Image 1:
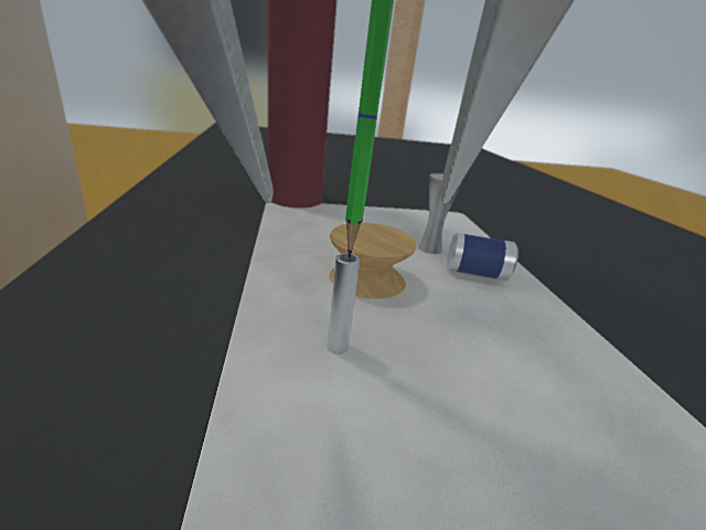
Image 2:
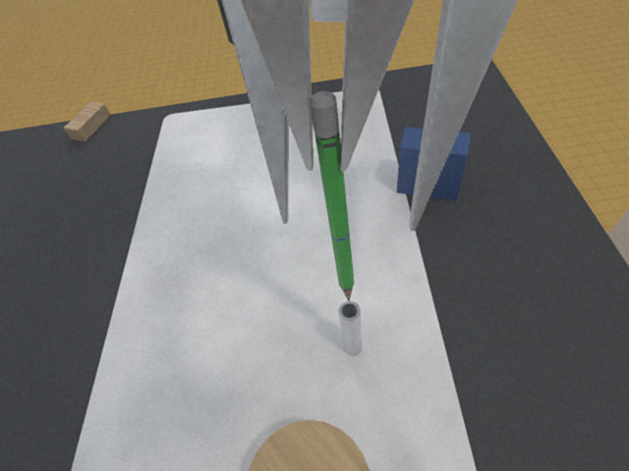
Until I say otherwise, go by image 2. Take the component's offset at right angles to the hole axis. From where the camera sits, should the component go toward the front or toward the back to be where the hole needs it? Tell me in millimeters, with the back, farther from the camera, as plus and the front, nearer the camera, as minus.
-4.5 mm
